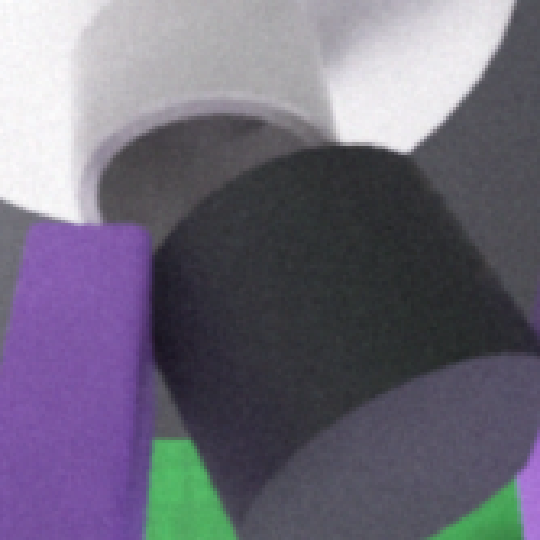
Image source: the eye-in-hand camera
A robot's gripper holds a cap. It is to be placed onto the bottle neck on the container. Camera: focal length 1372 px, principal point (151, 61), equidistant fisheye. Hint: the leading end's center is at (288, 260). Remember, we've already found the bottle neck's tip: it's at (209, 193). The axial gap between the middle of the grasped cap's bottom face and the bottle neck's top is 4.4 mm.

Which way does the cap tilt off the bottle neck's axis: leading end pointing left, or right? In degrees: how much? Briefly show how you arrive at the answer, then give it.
Leading end at (288, 260)
10 mm back along its center line: (352, 374)
If it were straight, that would be at (308, 385)
The difference has a component of 45.6 px right
At about 15.98 px/mm, that's 45.6 / 15.98 = 2.9 mm
Its back end leans asin(2.9 / 10) = 17° that way, so its leading end points left
Answer: Left, 17°
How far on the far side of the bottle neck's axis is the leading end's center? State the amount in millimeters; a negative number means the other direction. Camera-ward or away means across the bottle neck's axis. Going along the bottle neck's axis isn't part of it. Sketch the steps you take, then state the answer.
Leading end at (288, 260), bottle neck at (209, 193)
Gap along the axis ≈ 4.4 mm
Pushed straight on, it lands at (279, 211)
Its miss has a component of 27.7 px away from the camera
Scale that way ≈ 9.44 px/mm
Offset = 27.7 / 9.44 = 2.9 mm
Answer: +2.9
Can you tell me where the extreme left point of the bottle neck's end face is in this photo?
(73, 212)
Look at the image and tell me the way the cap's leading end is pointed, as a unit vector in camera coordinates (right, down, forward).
[-0.34, -0.62, 0.70]
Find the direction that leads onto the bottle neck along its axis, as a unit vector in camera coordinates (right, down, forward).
[-0.06, -0.69, 0.72]
